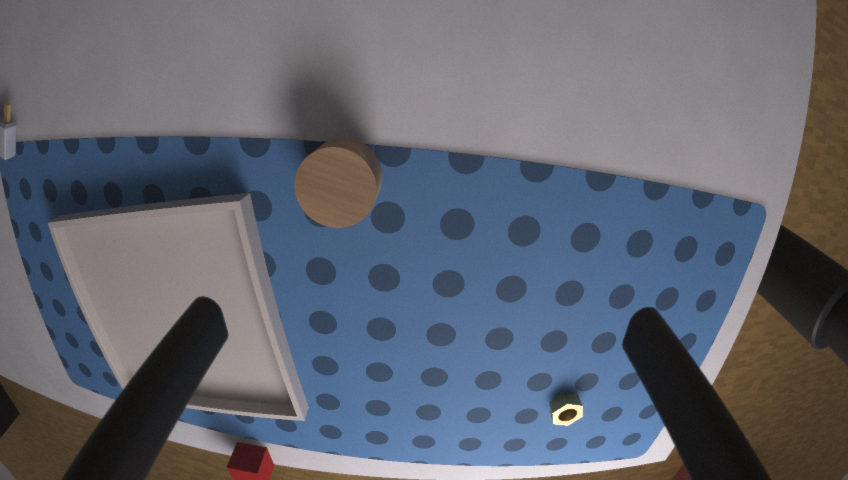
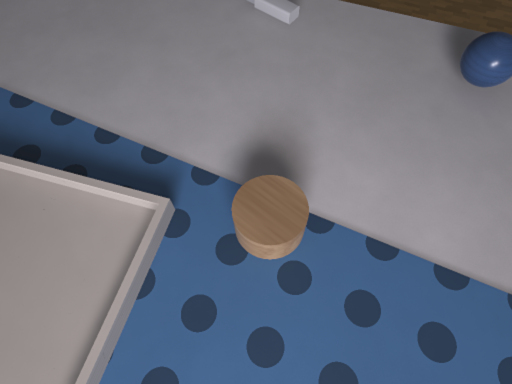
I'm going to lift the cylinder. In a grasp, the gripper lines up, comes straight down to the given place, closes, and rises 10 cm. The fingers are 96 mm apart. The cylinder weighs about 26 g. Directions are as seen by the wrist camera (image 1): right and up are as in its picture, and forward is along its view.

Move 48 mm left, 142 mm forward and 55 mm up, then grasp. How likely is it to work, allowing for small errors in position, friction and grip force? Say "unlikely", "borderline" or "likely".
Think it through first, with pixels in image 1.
Open fingertips: (266, 181) and (424, 182)
Their height above the table: 6 mm
Way in: clear.
The fingers overlap it by 21 mm from their tips.
Width at the pads: 44 mm
Once gripped, the pads press on it head-on.
Weight: about 26 g
Center of mass: (339, 181), 2 mm horizontally from the middle of where it's gripped
The pads can hold that.
Answer: likely
